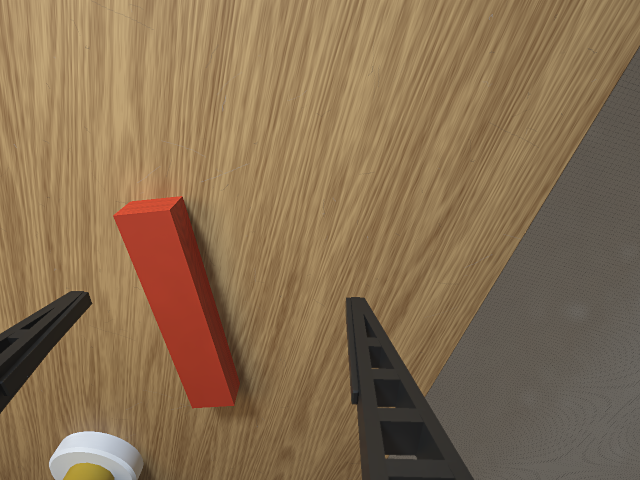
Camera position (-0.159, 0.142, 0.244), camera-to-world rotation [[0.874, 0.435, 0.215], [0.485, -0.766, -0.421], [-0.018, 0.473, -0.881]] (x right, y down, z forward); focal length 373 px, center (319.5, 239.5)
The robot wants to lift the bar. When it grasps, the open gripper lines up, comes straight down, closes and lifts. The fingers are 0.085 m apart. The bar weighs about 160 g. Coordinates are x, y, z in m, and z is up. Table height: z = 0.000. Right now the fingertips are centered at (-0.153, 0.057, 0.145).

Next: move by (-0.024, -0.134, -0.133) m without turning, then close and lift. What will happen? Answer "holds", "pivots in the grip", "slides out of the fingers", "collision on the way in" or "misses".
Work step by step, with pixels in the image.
Open fingertips: (115, 301) and (223, 304)
Their height above the table: 0.012 m
Way in: clear.
The fingers overlap it by 0.013 m from their tips.
Width at the pads: 0.039 m
Once gripped, the pads press on it about 10° from head-on.
Weight: about 160 g
Center of mass: (187, 314), 0.012 m horizontally from the middle of where it's gripped
The pads can hold that.
Answer: holds

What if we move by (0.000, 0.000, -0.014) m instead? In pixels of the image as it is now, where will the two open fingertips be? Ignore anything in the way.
(112, 273) and (343, 278)

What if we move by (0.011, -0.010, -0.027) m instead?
(147, 285) and (353, 289)

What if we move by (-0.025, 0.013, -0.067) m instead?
(123, 168) and (306, 172)

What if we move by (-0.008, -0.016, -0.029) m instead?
(100, 274) and (305, 278)

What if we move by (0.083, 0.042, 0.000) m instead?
(367, 308) and (624, 314)

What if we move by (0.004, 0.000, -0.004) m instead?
(108, 295) and (355, 301)

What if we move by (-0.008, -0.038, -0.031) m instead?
(91, 308) and (282, 312)
